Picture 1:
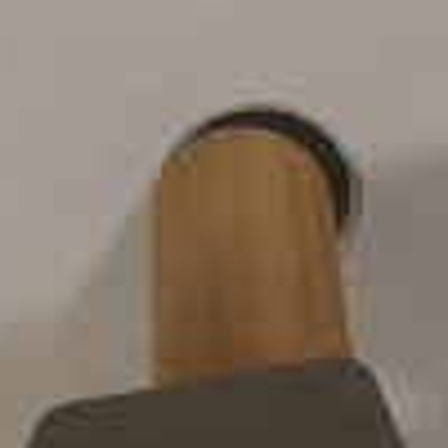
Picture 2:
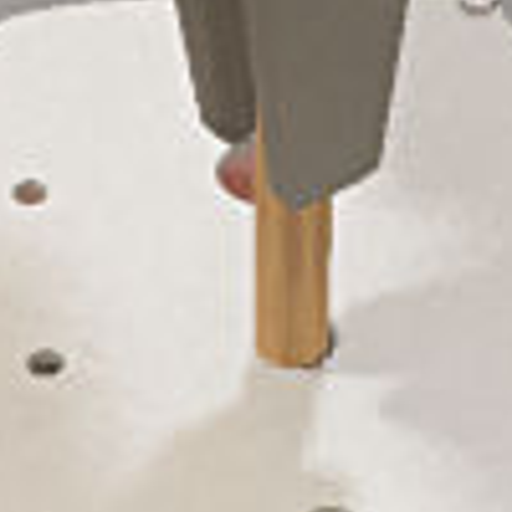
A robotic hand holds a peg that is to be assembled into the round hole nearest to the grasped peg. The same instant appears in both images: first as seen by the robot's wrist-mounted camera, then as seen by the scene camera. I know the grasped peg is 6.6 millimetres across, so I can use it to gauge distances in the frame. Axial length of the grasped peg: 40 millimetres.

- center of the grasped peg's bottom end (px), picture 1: [241, 210]
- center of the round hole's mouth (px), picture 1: [259, 200]
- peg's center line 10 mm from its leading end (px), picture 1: [250, 341]
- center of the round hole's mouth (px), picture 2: [296, 338]
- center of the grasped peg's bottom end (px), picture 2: [291, 340]
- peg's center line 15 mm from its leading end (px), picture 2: [293, 218]
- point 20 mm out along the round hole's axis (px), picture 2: [294, 169]
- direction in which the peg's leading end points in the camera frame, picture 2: [-0.03, 0.73, 0.68]
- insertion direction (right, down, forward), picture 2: [-0.01, 0.75, 0.66]
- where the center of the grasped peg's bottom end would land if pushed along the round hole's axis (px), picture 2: [291, 342]
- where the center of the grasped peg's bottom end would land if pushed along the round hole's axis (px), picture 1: [241, 207]
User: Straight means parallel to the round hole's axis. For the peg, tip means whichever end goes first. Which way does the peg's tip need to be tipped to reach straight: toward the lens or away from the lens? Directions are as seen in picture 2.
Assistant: Toward the lens, by 1.5°.
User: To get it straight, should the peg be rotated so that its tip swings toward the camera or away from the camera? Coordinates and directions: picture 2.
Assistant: Toward the camera
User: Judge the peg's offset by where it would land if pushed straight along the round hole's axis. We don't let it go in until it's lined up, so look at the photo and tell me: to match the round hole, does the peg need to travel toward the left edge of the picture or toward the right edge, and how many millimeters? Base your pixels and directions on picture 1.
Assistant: Toward the right edge, 0.7 mm
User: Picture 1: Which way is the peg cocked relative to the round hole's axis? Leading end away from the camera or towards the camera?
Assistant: towards
